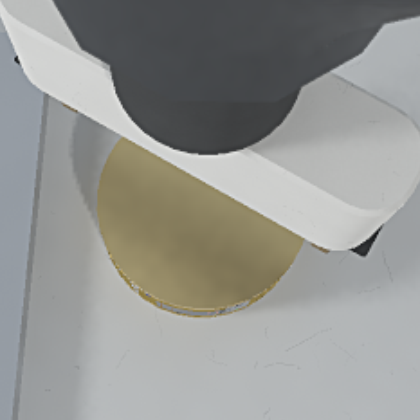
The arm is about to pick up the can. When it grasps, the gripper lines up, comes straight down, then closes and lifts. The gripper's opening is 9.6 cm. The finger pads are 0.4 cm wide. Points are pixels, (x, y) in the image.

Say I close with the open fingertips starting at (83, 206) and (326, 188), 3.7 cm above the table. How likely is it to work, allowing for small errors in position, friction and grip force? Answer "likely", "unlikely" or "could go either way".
unlikely
